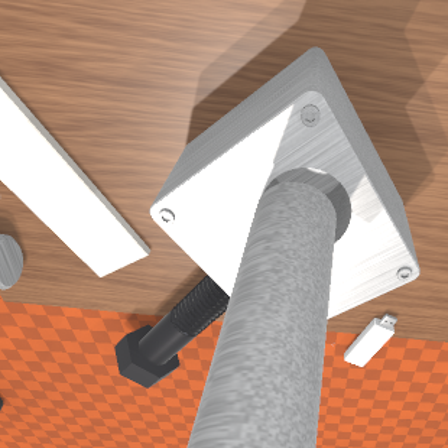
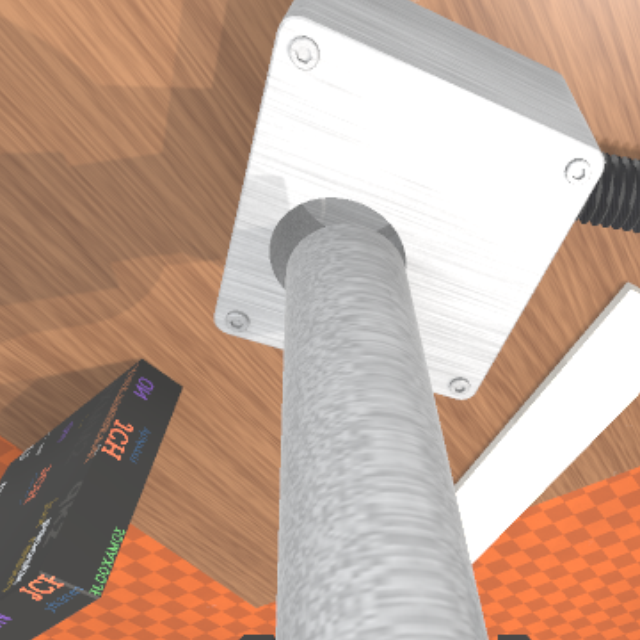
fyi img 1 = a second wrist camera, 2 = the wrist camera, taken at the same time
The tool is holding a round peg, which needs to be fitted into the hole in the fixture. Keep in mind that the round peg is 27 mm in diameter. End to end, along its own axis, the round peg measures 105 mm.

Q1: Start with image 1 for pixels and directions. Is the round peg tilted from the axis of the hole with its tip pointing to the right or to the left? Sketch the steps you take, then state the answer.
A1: Tip at [296, 215]
50 mm back along its center line: [275, 329]
If it were straight, that would be at [286, 315]
The difference has a component of 10.7 px to the left
At about 3.88 px/mm, that's 10.7 / 3.88 = 2.8 mm
Its tail end leans asin(2.8 / 50) = 3° that way, so its tip points to the right
So: Right
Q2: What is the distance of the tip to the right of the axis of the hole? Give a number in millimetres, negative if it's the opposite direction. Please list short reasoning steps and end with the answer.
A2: Tip at [296, 215], hole at [305, 213]
Gap along the axis ≈ 1.6 mm
Pushed straight in, it lands at [296, 213]
Its miss has a component of 8.9 px to the left
Scale that way ≈ 2.97 px/mm
Offset = 8.9 / 2.97 = 3.0 mm
So: -3.0
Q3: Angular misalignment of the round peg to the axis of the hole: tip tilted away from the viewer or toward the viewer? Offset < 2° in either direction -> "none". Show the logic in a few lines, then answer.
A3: Tip at [296, 215]
50 mm back along its center line: [275, 329]
If it were straight, that would be at [286, 315]
The difference has a component of 16.2 px away from the viewer
At about 2.83 px/mm, that's 16.2 / 2.83 = 5.7 mm
Its tail end leans asin(5.7 / 50) = 7° that way, so its tip points toward the viewer
So: Toward
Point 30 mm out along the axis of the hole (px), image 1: [302, 265]
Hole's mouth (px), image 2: [338, 261]
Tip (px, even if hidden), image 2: [346, 274]
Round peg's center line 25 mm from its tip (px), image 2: [353, 337]
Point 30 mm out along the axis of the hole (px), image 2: [325, 339]
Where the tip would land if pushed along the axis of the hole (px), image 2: [347, 270]
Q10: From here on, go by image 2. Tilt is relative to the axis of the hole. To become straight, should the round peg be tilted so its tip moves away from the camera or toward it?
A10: It should be tilted so its tip moves toward the camera.
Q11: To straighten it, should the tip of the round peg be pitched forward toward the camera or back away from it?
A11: The tip should be pitched forward toward the camera.
